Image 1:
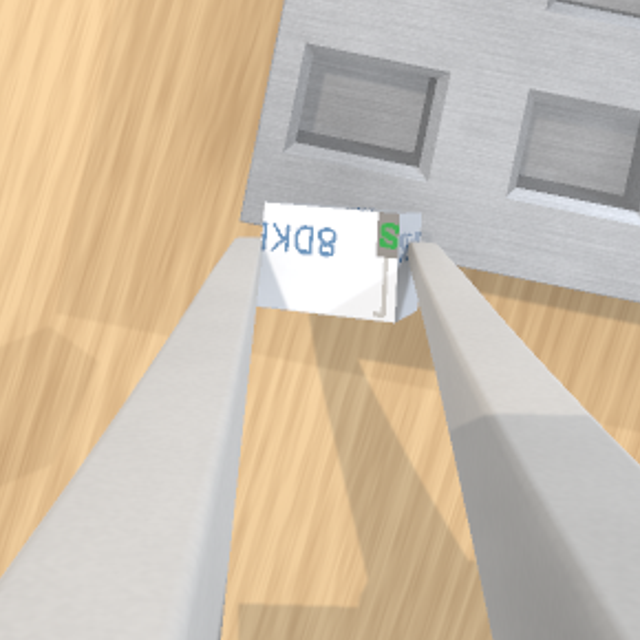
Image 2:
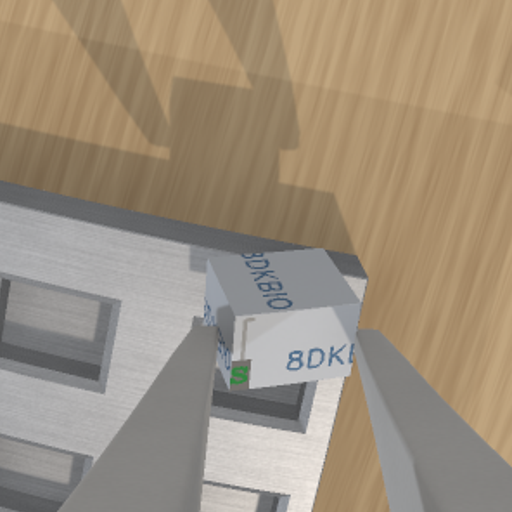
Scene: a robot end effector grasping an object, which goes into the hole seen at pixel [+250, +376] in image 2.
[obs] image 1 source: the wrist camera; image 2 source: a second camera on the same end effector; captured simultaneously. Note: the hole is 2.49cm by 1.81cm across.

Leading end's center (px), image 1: [356, 254]
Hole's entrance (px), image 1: [366, 112]
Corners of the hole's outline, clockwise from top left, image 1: [313, 54], [438, 80], [420, 170], [295, 145]
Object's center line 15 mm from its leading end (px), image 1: [335, 258]
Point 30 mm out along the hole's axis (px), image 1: [376, 158]
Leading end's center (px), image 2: [262, 288]
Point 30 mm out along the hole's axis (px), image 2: [250, 429]
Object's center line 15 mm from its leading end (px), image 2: [286, 331]
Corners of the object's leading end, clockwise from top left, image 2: [207, 256], [322, 247], [314, 317], [203, 328]
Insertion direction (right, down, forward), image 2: [-0.01, 0.04, 1.00]
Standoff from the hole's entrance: 12.8 mm
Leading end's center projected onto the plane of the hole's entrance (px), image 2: [262, 273]
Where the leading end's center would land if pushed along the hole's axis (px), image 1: [353, 229]

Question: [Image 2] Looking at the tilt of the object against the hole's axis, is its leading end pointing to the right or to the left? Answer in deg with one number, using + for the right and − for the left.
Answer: -16

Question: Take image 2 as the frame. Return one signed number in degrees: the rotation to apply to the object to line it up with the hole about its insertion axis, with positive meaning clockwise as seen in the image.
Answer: 10

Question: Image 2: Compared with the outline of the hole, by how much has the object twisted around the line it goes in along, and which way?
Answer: Anticlockwise, 10°.

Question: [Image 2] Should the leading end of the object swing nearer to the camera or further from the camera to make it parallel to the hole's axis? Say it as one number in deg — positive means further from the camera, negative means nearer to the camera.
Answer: 19

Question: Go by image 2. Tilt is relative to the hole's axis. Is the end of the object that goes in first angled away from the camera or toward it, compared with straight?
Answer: toward

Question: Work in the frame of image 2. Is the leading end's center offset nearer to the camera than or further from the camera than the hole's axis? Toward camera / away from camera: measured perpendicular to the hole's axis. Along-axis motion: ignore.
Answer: Nearer

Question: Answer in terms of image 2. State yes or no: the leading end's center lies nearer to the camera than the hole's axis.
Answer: Yes

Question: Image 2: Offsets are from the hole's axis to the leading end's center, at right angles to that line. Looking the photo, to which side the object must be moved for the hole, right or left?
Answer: Left

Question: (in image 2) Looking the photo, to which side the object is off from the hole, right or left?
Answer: Right
